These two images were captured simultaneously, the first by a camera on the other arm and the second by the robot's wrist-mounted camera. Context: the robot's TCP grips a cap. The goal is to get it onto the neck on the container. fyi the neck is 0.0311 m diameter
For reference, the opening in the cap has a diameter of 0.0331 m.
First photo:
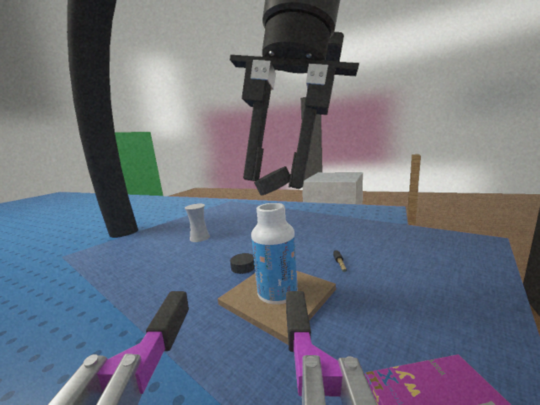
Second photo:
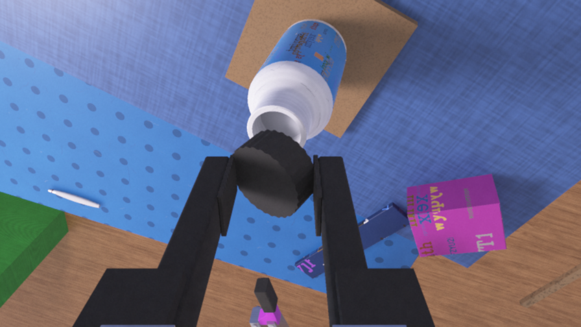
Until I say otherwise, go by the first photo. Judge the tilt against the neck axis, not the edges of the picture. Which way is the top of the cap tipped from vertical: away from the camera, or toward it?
away

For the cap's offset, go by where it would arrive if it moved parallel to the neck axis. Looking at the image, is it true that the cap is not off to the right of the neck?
No

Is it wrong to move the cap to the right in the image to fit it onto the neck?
Yes

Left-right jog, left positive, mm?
7.7 mm

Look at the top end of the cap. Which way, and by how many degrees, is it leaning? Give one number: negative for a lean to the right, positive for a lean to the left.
+22.4°

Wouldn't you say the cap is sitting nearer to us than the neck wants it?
Yes

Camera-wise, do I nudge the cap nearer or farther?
farther

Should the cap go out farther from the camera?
Yes
